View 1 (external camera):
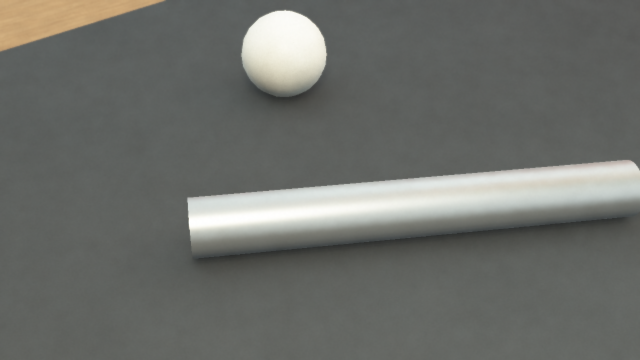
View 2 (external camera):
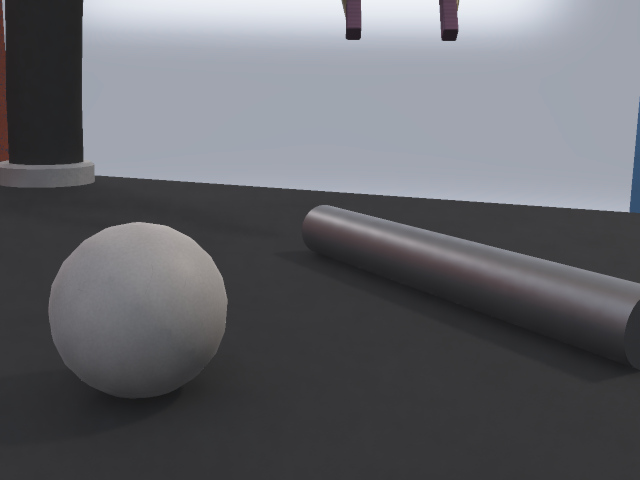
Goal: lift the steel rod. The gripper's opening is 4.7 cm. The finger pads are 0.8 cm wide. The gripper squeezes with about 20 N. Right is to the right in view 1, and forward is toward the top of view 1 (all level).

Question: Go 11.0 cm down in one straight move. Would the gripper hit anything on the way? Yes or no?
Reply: No
